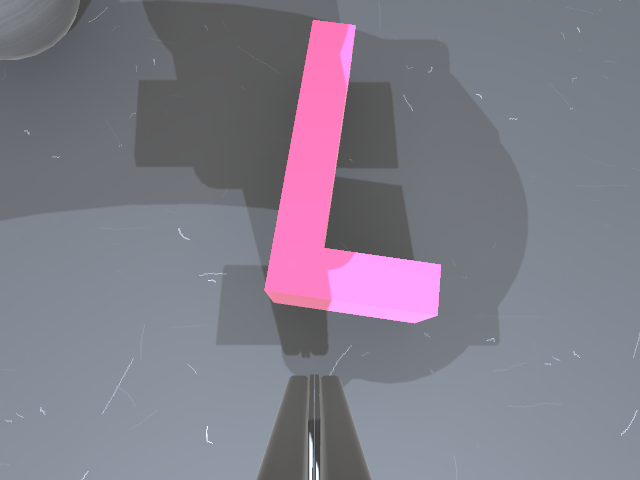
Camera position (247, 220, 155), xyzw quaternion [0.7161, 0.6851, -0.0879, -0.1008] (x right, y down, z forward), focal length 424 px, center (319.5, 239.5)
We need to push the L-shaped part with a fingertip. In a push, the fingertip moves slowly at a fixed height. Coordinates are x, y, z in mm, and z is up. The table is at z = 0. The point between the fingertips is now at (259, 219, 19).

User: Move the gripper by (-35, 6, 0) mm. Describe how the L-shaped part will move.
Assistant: It slides along with almost no turn.

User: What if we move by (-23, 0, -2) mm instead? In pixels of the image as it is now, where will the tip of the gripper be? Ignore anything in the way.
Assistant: (311, 321)
